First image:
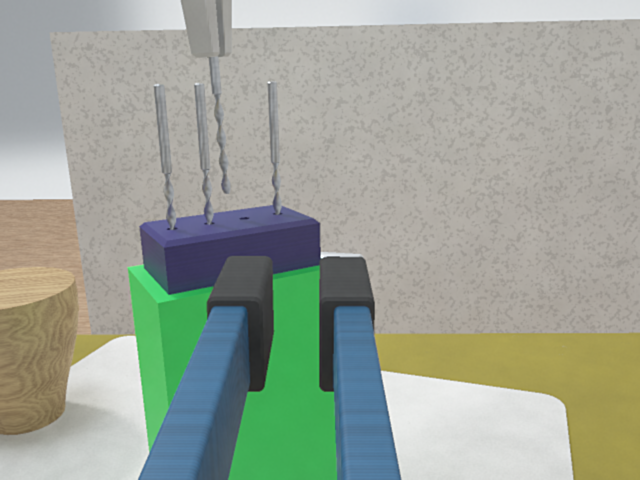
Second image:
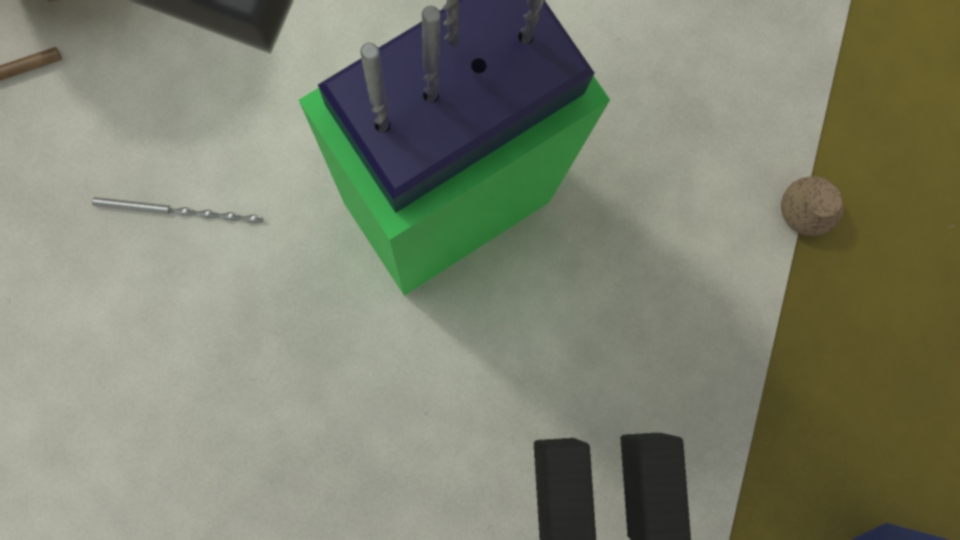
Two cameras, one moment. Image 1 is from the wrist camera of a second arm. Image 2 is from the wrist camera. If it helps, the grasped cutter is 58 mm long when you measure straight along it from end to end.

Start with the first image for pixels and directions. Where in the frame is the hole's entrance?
[244, 218]
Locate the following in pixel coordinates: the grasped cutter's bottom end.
[226, 193]
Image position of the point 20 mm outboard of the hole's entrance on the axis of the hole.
[241, 158]
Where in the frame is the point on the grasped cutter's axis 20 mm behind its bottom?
[220, 132]
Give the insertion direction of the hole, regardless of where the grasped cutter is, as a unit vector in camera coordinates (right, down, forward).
[0.02, 0.96, 0.28]
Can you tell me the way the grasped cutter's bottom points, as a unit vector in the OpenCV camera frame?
[0.05, 0.96, 0.27]
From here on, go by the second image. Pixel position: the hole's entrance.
[478, 65]
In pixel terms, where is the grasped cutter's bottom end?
[451, 42]
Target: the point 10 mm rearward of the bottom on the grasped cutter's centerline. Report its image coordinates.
[451, 23]
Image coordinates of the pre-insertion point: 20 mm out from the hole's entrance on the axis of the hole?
[483, 30]
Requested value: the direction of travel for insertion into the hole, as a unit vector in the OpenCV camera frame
[-0.04, 0.14, 0.99]
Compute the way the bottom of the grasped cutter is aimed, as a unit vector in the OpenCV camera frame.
[-0.01, 0.14, 0.99]
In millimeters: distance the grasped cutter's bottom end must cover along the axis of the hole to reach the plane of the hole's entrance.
8.2 mm
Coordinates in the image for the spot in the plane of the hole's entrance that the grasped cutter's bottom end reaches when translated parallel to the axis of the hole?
[450, 56]
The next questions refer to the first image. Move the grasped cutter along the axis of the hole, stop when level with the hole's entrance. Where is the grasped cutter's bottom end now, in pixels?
[228, 217]
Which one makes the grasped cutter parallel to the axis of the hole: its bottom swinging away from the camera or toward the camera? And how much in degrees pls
0°
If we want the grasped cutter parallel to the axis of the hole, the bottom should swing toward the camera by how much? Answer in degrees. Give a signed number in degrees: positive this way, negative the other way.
0
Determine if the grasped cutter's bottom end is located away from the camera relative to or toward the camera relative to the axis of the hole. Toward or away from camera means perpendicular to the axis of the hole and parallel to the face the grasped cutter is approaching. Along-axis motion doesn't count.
Away
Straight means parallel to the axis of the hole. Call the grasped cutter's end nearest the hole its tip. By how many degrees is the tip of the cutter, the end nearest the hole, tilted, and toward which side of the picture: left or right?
2° to the right
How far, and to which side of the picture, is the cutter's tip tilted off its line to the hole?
2° to the right
